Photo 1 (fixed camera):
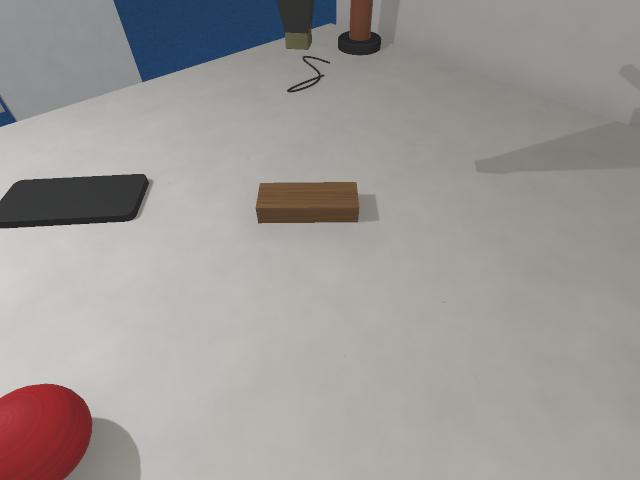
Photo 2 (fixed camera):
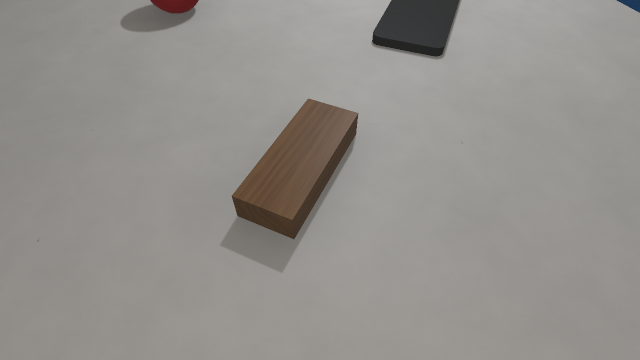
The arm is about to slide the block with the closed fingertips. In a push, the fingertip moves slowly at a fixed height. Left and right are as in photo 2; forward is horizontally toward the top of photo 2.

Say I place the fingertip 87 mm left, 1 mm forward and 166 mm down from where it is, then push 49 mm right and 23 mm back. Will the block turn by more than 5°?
Yes
